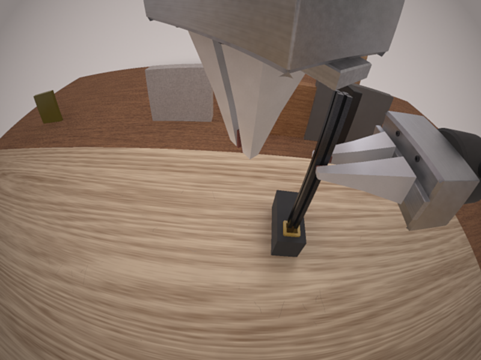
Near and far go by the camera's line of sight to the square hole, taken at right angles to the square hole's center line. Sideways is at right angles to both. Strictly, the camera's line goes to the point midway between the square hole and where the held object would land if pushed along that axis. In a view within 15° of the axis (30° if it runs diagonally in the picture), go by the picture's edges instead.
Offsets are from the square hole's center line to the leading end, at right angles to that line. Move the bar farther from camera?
No

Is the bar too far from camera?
Yes

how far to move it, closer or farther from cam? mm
closer, 4.0 mm

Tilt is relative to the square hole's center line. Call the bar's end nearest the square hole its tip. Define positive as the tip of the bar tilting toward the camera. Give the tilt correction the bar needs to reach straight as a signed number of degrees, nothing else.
-3

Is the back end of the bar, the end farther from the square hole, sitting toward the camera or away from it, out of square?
Away from it
